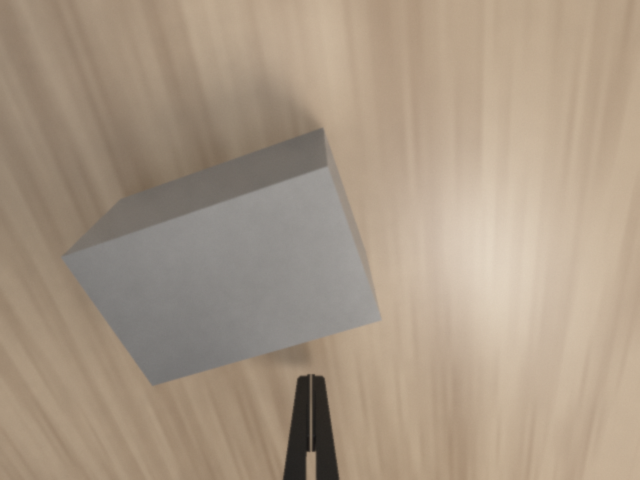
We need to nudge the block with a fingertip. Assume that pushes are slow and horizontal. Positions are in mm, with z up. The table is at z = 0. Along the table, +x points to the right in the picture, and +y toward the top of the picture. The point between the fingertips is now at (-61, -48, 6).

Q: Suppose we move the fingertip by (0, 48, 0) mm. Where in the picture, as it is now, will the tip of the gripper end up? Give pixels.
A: (311, 216)

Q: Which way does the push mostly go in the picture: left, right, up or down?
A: up

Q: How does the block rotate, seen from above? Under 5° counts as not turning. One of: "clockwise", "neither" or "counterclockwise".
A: counterclockwise
